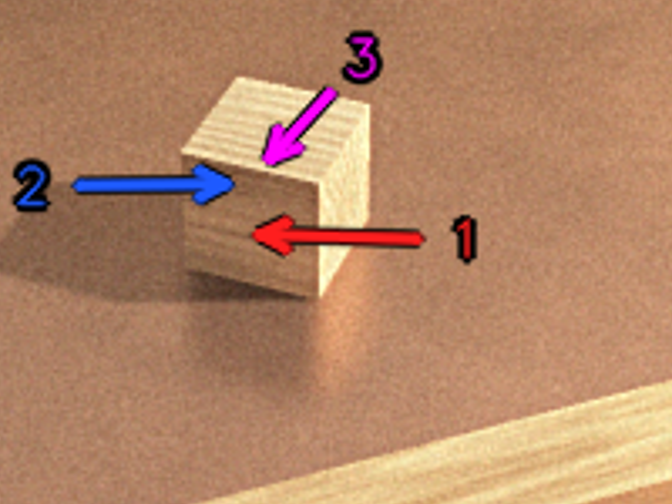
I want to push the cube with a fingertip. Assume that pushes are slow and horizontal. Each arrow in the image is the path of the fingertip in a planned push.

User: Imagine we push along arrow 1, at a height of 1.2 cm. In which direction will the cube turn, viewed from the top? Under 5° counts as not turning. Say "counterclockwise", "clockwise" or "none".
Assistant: clockwise

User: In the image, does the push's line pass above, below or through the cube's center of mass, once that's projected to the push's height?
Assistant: Below it

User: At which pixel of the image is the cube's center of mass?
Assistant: (277, 186)

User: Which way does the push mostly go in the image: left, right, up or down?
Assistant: left

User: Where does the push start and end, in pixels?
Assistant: From (417, 238) to (260, 234)
